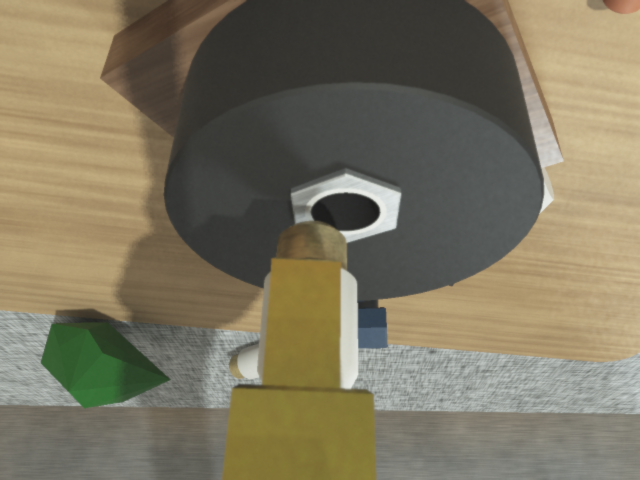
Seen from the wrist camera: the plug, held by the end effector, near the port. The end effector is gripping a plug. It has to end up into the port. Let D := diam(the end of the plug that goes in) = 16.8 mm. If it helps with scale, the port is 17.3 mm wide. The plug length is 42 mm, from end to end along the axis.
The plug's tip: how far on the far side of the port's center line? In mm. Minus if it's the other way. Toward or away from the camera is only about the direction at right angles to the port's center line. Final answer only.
+2.3
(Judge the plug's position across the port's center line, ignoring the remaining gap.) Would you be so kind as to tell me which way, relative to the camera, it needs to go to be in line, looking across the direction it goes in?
Toward the camera
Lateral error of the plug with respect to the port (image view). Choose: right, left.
Left
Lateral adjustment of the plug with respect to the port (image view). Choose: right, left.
Right
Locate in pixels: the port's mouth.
[345, 212]
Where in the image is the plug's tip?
[312, 233]
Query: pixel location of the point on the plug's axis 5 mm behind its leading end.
[311, 251]
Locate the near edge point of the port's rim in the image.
[346, 192]
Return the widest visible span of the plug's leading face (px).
48
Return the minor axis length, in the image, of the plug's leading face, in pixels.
25
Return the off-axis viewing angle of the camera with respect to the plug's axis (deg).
58
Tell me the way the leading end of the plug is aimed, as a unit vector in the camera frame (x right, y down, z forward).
[0.02, -0.85, 0.52]
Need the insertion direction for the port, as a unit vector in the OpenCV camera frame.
[0.02, -0.85, 0.52]
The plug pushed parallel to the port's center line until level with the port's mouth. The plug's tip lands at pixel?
[313, 217]
